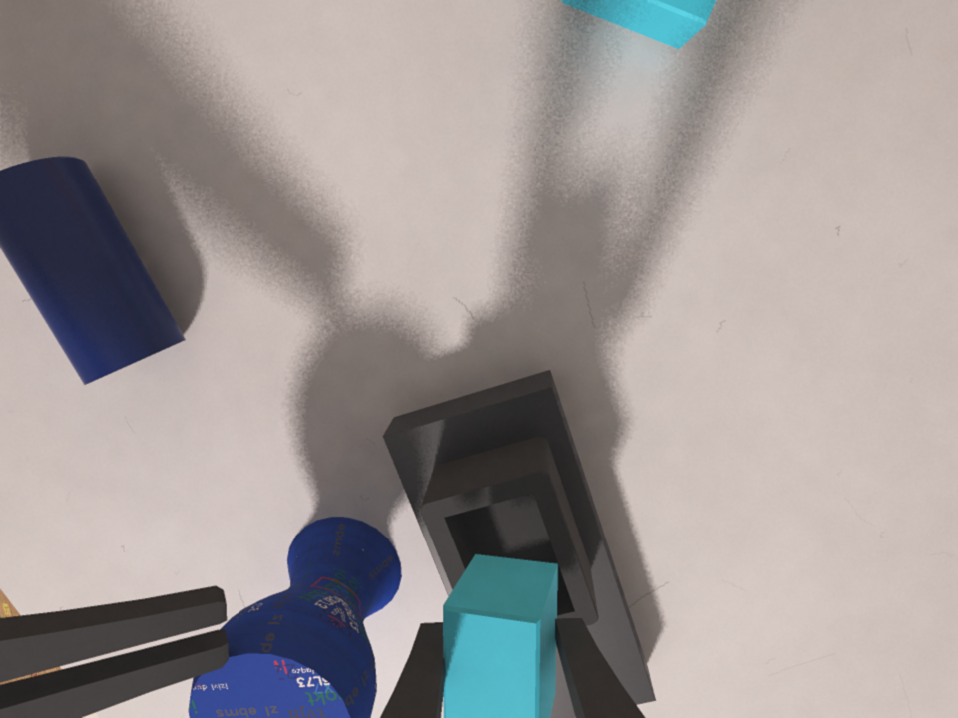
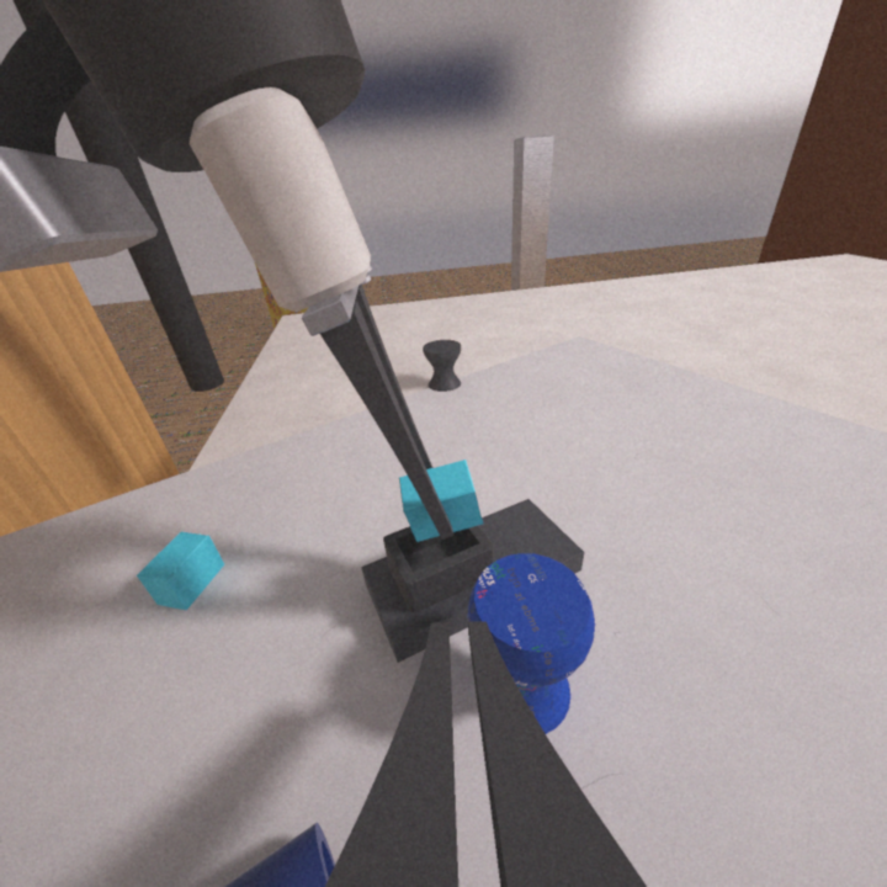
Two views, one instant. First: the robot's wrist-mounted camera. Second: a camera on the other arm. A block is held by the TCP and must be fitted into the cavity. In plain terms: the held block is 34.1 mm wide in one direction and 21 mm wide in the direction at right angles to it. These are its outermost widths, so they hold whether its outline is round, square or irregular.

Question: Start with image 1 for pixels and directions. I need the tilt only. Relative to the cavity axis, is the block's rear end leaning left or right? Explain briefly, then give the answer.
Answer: Leading end at (515, 621)
20 mm back along its center line: (497, 668)
If it were straight, that would be at (514, 682)
The difference has a component of 16.7 px left
At about 4.47 px/mm, that's 16.7 / 4.47 = 3.7 mm
Its rear end leans asin(3.7 / 20) = 11° that way, so its leading end points right
So: Left
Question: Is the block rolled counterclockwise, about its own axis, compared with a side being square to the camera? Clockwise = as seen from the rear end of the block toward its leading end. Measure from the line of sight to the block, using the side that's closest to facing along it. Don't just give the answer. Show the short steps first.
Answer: Across its leading end, its midline runs from (478, 616) to (553, 627)
Square to the camera, that would run from (480, 605) to (551, 638)
So it's rolled about 19° counterclockwise
So: Yes
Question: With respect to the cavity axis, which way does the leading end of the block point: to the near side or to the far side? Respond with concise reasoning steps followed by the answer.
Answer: If it were straight, the block would be seen about 39° from end-on
It's seen about 31° from end-on
Its rear end leans 39 - 31 = 8° to the near side, so its leading end points to the far side
So: Far side
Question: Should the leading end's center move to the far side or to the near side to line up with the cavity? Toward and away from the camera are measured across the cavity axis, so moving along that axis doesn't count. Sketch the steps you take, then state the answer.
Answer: Image 1: leading end at (515, 621), cavity at (510, 565)
Image 2: leading end at (446, 516), cavity at (437, 541)
Let g be the gap along the axis, d the offset away from image 1's camera, and s the offset to the right in image 1
s ≈ 2.0 mm
In image 1 it looks 13.6 mm out along the axis: 0.56 g + 0.83 d - 0.01 s = 13.6
In image 2 it looks 6.4 mm across the axis (right is positive): 1.0 d - 0.01 s = 6.4
Solving: g = 14.8 mm, d = 6.4 mm
So: Near side
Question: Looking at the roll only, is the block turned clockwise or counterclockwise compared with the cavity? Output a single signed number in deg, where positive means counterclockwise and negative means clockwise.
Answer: -18
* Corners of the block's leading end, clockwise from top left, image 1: (479, 556), (554, 565), (552, 687), (478, 675)
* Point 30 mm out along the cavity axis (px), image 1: (506, 642)
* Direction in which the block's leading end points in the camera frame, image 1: [0.26, -0.11, 0.96]
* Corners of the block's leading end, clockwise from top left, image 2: (414, 510), (473, 494), (481, 523), (418, 540)
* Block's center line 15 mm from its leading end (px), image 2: (440, 499)
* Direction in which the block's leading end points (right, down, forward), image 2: [0.20, 0.69, 0.70]
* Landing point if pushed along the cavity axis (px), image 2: (448, 537)
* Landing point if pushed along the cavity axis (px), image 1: (516, 585)
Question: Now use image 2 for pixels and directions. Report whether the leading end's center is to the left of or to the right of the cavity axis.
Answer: Right
